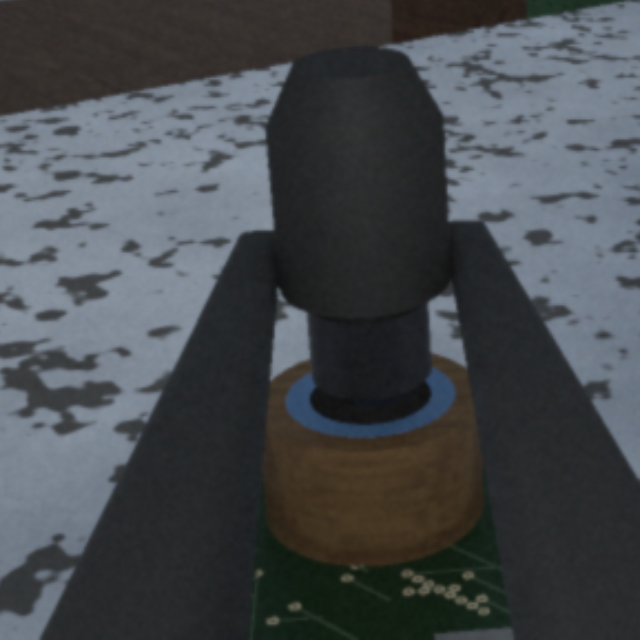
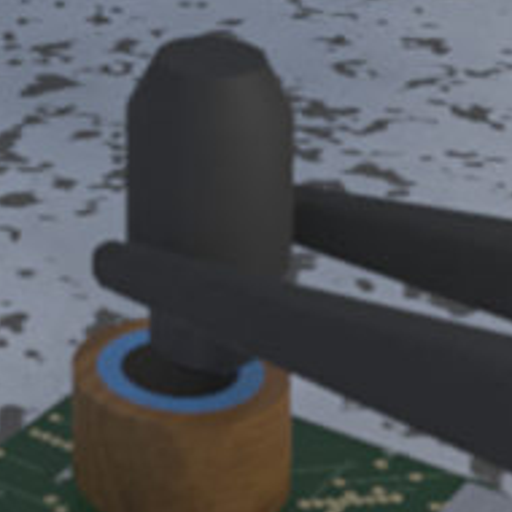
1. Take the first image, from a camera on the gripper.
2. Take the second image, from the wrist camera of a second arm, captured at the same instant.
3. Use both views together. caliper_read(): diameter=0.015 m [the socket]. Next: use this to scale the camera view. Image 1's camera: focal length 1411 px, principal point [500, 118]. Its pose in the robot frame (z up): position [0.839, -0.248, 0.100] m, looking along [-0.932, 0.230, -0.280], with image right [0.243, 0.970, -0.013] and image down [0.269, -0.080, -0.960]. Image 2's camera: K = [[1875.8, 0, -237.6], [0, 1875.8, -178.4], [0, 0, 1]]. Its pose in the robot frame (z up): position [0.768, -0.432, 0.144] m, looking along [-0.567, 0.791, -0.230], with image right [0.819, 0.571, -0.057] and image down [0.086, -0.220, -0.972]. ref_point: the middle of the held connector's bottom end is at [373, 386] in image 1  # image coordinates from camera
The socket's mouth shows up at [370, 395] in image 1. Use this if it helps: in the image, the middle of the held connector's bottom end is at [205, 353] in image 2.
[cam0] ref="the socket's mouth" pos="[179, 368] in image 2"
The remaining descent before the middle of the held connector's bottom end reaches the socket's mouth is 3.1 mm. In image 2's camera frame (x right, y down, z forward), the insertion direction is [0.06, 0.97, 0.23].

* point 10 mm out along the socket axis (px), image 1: [367, 321]
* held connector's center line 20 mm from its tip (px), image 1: [362, 232]
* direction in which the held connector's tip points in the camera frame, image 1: [0.03, 0.95, 0.31]
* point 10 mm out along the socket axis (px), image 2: [179, 296]
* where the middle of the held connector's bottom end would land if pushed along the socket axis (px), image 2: [206, 375]
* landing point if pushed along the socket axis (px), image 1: [374, 409]
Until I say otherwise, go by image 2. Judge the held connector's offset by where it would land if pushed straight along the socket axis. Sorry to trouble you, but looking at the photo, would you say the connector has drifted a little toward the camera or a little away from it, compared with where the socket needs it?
toward
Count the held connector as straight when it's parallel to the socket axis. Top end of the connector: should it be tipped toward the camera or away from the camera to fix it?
away
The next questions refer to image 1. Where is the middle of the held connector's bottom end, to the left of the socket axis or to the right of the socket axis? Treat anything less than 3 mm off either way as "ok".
ok
